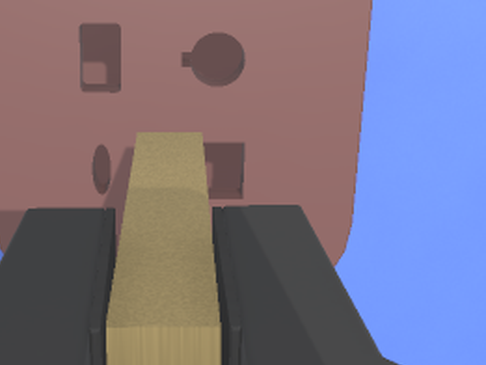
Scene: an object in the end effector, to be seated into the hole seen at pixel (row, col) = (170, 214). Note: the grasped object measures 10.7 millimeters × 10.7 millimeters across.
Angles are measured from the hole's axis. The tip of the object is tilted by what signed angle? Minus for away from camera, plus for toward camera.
-2°

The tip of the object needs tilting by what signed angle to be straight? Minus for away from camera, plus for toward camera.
+2°

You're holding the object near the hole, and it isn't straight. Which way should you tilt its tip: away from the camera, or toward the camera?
toward

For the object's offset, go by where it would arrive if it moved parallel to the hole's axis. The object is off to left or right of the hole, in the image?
Left

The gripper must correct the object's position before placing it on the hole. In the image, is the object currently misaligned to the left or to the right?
To the left

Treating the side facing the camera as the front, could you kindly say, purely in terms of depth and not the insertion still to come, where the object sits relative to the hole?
In front of it

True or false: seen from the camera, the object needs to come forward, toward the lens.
False

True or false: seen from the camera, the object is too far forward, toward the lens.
True
